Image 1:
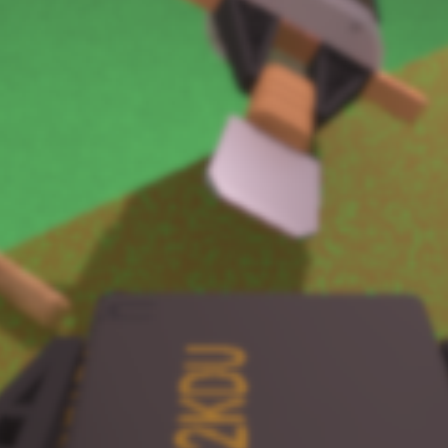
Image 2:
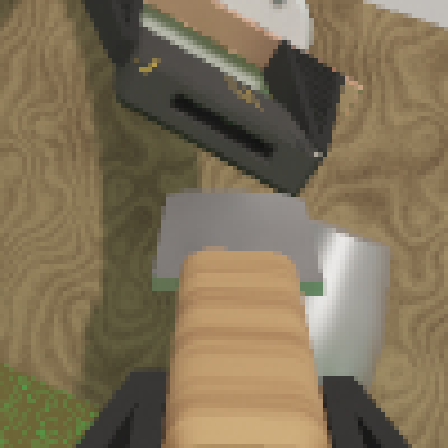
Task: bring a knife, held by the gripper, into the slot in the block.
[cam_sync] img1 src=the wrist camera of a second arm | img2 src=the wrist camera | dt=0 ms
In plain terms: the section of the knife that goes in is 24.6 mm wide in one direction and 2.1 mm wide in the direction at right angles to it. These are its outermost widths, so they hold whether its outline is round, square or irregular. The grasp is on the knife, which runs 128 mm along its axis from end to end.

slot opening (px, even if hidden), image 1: [256, 325]
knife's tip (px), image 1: [258, 217]
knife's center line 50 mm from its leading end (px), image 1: [271, 153]
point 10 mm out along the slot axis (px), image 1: [255, 298]
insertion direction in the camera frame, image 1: [0.00, 0.40, -0.91]
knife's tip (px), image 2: [234, 193]
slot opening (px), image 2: [223, 128]
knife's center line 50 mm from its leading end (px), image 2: [237, 266]
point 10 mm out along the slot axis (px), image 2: [227, 136]
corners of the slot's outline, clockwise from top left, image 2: [177, 94], [275, 150], [268, 161], [170, 106]
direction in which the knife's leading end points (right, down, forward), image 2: [0.00, -0.31, 0.95]
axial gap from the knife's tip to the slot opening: 56.4 mm
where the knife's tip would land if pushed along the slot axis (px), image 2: [210, 135]
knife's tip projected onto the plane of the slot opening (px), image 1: [266, 342]
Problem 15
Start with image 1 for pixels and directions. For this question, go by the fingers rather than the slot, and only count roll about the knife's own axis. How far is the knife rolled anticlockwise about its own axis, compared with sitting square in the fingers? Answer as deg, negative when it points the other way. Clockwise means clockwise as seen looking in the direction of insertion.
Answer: 0
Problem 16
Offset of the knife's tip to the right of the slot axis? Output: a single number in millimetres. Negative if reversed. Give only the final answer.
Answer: 1.4
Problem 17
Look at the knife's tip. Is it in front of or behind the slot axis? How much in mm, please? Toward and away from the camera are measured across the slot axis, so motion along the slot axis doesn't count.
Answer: behind, 2.9 mm
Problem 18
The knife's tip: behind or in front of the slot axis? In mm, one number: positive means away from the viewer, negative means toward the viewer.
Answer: 2.9
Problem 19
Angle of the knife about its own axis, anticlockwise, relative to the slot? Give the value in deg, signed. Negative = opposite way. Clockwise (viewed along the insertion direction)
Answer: 28
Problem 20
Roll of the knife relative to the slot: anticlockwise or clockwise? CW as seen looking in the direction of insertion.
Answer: anticlockwise
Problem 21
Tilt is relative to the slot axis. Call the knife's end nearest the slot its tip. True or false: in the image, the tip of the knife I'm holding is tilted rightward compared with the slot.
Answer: False
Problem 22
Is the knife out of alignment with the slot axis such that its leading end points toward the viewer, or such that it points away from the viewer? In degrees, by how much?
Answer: toward, 2°
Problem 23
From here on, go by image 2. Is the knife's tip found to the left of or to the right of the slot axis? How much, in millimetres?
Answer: left, 2.8 mm
